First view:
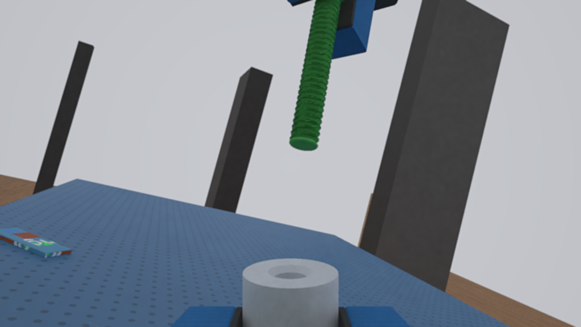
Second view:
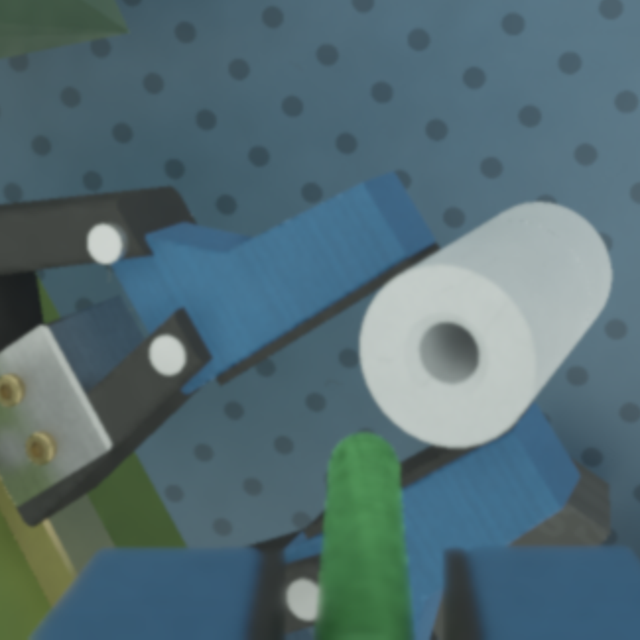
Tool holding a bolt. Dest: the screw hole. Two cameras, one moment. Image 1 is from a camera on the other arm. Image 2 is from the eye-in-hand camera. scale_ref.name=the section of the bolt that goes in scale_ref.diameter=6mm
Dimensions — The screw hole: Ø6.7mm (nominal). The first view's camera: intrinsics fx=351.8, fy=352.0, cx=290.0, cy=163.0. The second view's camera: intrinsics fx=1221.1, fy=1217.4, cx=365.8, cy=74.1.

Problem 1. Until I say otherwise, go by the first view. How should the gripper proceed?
Swing the bolt's rear end 9.4° to the left and 19.2° toward the viewer, pivoting on its tip. Shift the bolt 2.5 mm to the left and 0.9 mm away from the viewer. Then guide it straight in.
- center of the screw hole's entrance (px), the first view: (290, 271)
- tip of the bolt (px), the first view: (303, 145)
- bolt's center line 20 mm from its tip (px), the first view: (317, 60)
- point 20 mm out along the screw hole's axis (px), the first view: (290, 171)
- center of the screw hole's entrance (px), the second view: (445, 356)
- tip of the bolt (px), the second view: (363, 465)
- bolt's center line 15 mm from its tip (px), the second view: (364, 536)
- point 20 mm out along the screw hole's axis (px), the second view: (377, 416)
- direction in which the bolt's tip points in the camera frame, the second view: [0.00, -0.01, 1.00]
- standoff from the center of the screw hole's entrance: 25.0 mm
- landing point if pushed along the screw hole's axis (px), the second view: (451, 381)
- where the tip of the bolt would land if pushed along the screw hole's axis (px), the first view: (303, 272)
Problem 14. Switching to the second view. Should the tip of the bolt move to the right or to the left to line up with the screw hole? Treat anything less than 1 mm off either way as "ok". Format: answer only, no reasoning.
ok
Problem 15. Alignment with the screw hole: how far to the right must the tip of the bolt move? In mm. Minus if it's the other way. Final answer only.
-0.6
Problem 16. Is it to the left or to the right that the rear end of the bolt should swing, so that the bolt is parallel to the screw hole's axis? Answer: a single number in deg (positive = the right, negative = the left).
-21.1
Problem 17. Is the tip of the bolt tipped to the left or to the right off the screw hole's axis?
left
